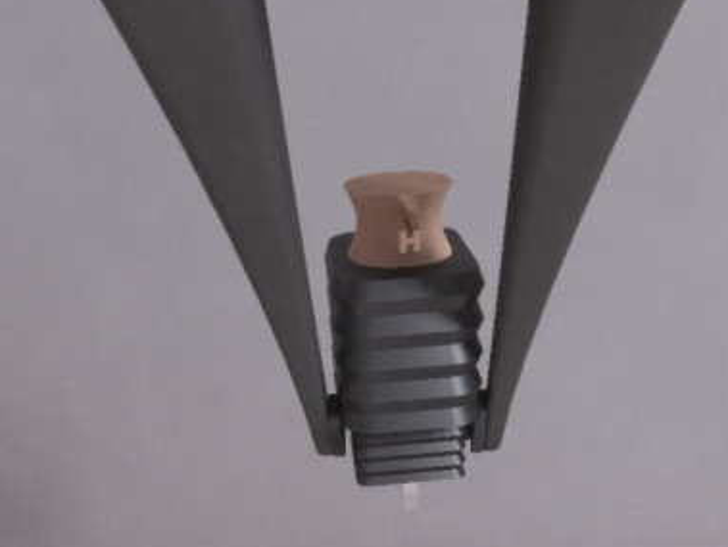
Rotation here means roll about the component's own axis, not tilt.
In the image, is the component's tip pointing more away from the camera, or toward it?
Away

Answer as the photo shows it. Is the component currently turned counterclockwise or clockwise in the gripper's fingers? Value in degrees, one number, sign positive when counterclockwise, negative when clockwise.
6.5

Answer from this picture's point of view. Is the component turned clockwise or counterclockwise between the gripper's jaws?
Counterclockwise
